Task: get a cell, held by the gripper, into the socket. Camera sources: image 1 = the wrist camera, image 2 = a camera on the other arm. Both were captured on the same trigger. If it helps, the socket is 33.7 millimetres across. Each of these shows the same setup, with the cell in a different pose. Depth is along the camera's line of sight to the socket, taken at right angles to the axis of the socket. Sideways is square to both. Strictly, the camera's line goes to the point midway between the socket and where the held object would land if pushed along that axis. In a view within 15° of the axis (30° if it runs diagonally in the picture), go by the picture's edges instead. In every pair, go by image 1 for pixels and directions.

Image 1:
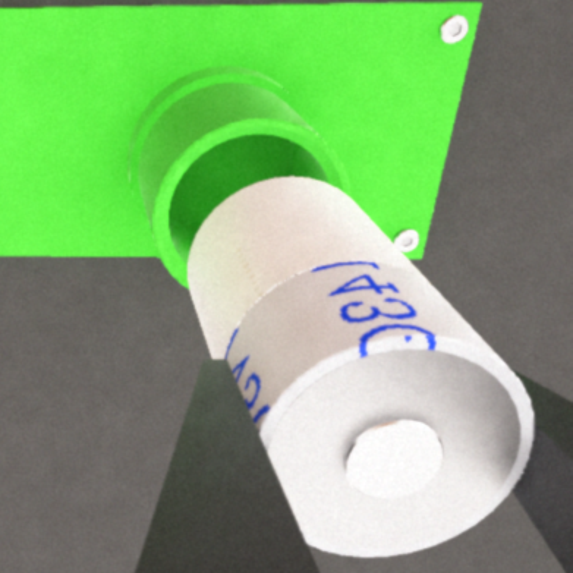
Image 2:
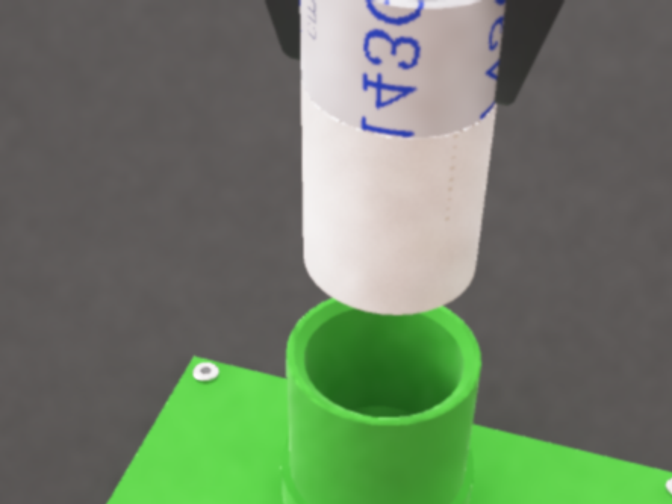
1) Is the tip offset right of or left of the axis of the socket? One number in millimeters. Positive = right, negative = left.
0.0
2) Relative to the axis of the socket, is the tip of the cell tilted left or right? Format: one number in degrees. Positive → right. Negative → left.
0

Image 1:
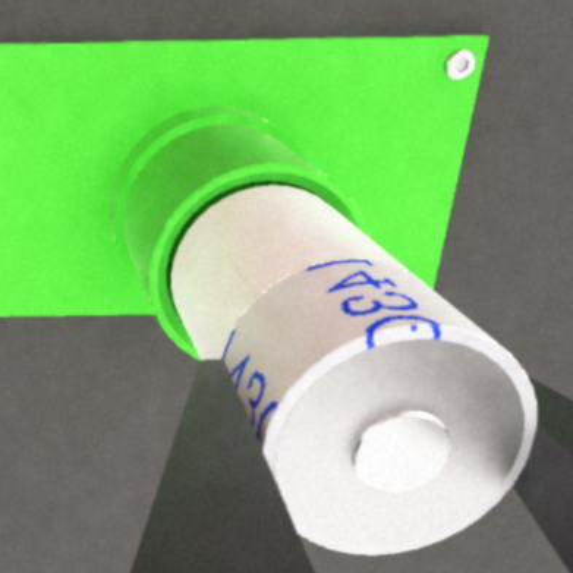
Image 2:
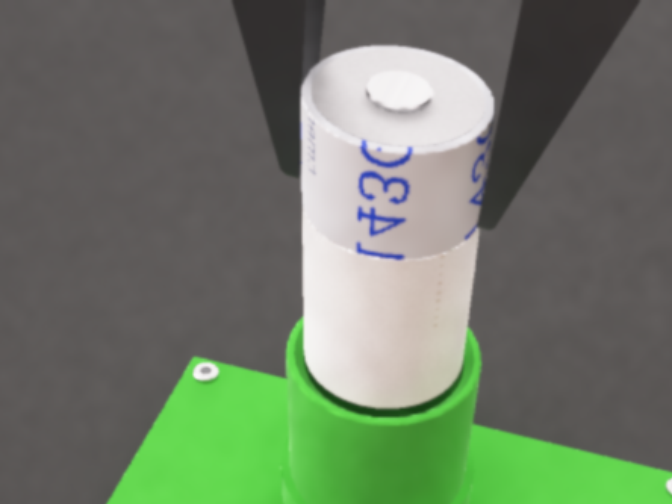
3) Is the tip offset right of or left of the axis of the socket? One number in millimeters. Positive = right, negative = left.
0.1
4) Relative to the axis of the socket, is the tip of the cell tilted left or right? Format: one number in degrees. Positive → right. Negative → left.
0

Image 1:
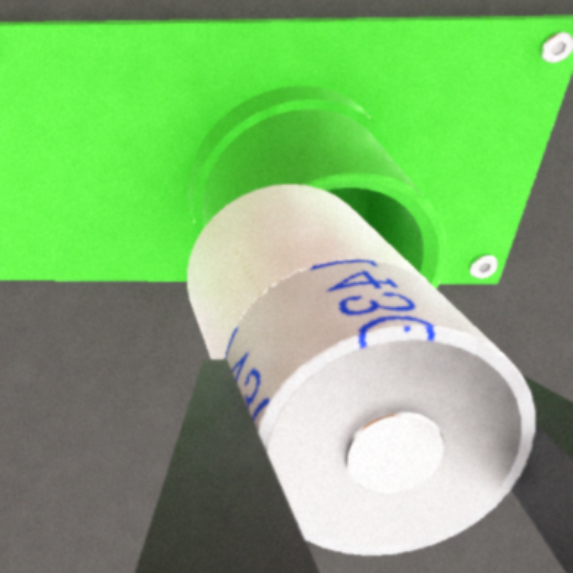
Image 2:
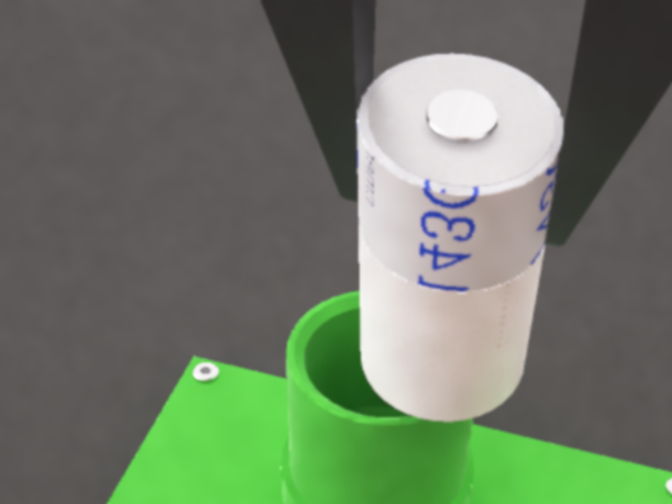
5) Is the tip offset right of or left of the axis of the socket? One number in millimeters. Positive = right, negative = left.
-9.0
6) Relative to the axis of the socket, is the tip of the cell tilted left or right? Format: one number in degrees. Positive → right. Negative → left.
-4
